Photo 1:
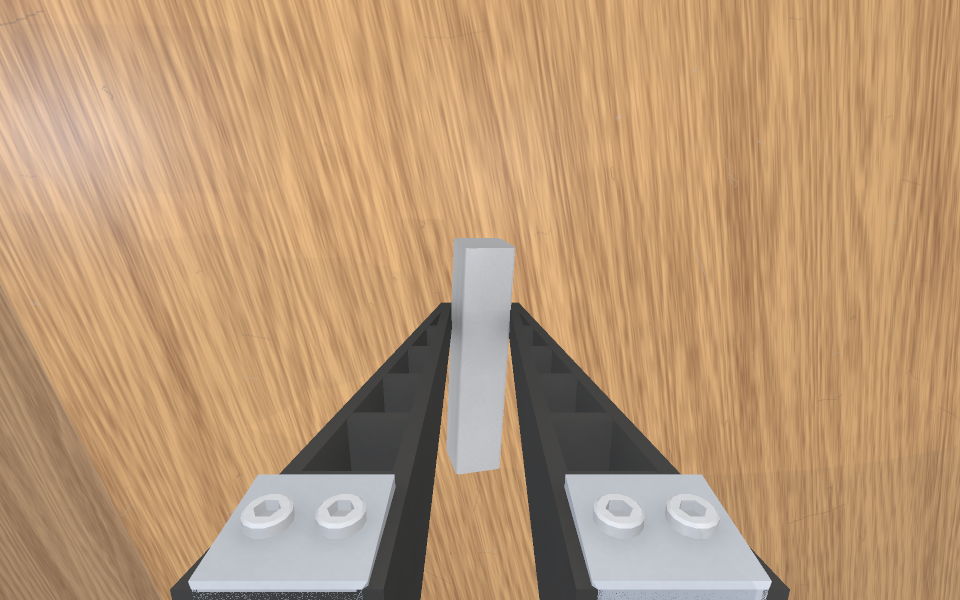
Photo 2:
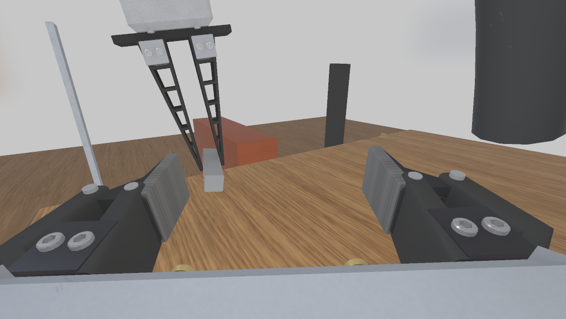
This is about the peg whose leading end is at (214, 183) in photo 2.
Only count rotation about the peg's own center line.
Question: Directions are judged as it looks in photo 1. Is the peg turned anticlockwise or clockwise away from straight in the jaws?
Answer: Anticlockwise
